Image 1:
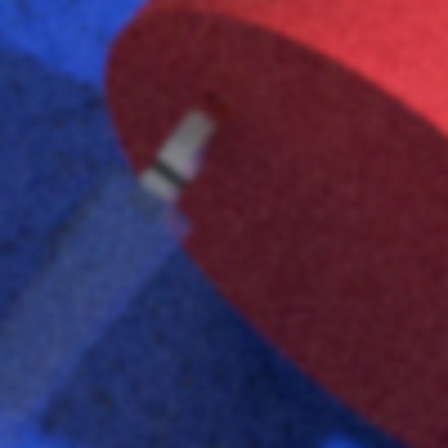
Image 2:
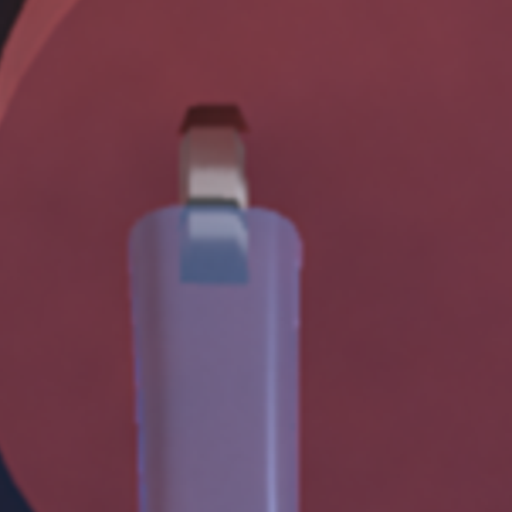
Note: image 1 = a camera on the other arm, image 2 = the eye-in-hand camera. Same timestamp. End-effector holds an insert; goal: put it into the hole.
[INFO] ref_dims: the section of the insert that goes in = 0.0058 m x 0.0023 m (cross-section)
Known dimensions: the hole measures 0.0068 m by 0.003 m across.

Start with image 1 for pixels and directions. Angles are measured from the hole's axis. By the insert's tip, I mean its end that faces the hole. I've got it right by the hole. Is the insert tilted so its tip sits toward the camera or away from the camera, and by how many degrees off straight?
Tip toward the camera, 16°
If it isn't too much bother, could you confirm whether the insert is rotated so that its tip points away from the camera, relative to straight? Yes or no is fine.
No
